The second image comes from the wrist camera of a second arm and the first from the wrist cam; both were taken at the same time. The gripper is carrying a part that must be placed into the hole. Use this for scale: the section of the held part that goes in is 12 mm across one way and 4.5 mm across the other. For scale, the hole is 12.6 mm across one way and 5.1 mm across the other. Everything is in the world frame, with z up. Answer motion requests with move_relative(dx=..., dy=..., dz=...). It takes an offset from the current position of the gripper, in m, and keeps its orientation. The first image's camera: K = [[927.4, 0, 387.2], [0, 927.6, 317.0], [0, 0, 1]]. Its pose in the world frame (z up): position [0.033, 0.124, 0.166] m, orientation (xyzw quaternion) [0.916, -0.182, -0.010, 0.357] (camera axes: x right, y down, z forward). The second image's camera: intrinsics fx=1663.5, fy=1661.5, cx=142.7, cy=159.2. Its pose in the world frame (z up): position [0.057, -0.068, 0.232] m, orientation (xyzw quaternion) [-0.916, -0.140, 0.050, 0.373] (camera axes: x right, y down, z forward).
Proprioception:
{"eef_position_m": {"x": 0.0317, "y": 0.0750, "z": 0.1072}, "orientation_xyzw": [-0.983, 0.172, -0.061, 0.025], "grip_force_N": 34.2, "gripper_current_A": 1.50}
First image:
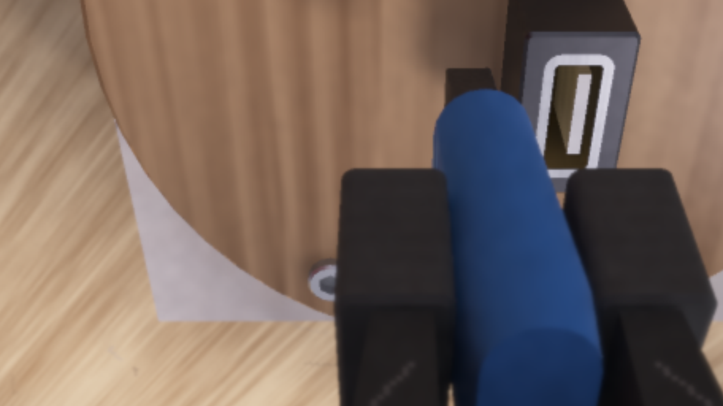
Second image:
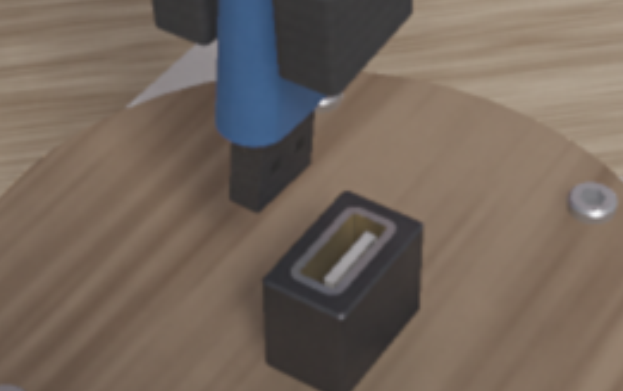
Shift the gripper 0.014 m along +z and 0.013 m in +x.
move_relative(dx=0.0130, dy=0.0000, dz=0.0140)
